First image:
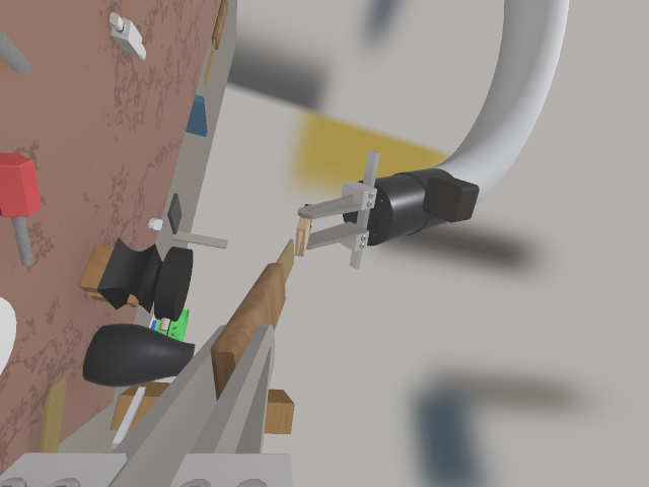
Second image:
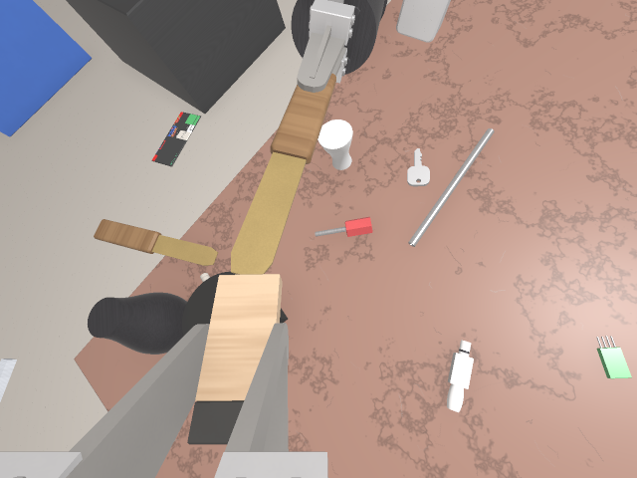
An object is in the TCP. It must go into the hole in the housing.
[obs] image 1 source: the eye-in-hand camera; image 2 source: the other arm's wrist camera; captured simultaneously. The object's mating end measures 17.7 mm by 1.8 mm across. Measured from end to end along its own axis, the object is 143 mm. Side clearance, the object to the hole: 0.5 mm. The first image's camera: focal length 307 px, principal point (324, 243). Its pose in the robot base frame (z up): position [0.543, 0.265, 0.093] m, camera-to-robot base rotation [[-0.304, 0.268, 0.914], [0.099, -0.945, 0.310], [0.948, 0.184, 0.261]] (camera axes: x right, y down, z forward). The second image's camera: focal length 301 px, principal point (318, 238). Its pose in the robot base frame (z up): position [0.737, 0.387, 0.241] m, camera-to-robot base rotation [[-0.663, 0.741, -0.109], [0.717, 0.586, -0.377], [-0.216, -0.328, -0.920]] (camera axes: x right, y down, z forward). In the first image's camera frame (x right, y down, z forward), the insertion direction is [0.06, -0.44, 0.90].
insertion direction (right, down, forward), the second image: [0.00, 0.85, -0.53]
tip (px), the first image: (293, 248)
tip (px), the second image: (245, 275)
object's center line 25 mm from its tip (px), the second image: (264, 225)
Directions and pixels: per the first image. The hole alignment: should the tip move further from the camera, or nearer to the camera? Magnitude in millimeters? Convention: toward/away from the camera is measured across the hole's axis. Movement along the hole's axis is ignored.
5 mm nearer
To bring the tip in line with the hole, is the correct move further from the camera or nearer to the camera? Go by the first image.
nearer
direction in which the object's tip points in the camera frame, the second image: [-0.21, 0.84, -0.50]
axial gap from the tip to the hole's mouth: 3 mm
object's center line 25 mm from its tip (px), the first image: (288, 258)
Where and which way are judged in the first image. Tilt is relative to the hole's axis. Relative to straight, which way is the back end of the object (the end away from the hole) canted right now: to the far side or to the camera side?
Camera side
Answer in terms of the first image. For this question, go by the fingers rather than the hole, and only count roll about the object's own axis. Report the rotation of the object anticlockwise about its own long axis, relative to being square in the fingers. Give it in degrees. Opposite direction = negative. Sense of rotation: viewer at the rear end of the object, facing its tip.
0
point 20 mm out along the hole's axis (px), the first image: (296, 255)
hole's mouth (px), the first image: (300, 242)
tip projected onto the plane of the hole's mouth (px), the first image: (294, 246)
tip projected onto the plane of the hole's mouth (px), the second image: (244, 282)
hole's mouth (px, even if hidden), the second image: (251, 277)
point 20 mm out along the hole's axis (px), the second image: (256, 234)
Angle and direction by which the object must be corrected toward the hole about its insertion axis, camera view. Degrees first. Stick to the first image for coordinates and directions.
8° clockwise
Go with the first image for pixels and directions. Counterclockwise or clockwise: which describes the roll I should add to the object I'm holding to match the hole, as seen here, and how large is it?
Clockwise, 8°.
